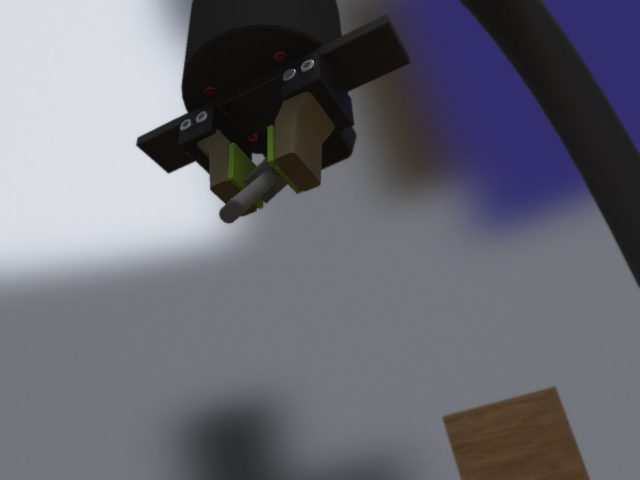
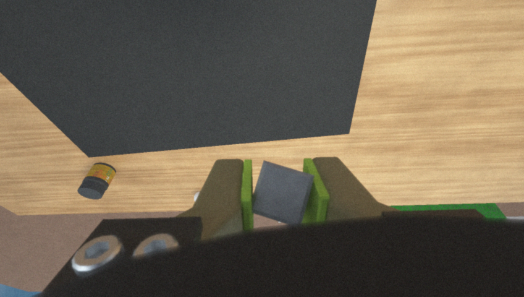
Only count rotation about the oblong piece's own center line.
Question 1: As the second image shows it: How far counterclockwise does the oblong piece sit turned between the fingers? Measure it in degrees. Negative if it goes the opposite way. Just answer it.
-19
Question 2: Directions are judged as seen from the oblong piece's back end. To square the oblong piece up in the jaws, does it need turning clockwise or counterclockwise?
counterclockwise
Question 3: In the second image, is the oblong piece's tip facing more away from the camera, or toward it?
away
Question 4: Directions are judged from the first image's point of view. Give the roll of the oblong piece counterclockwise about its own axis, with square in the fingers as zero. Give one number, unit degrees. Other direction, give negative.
19
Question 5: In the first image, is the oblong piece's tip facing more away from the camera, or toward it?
toward
